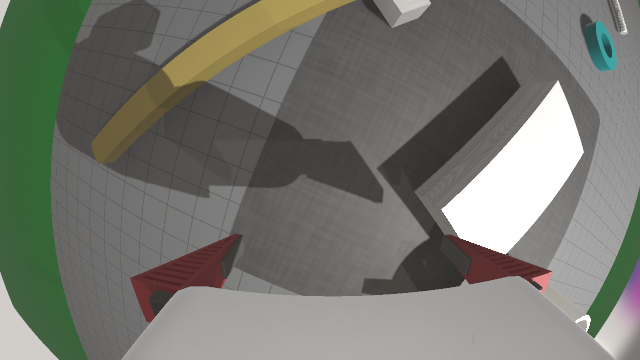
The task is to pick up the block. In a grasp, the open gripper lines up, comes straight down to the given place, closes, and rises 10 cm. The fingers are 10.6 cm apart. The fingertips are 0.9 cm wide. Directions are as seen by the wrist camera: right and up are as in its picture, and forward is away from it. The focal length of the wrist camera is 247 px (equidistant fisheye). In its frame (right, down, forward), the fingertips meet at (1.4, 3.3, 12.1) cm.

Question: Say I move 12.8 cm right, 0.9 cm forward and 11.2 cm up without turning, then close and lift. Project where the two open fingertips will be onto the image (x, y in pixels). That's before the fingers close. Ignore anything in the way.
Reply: (455, 57) and (552, 87)

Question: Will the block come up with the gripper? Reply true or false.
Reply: false

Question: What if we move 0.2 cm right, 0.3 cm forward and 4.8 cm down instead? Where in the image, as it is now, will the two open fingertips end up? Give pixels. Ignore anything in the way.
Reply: (255, 319) and (432, 315)

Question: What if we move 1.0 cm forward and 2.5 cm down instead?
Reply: (251, 278) and (429, 277)
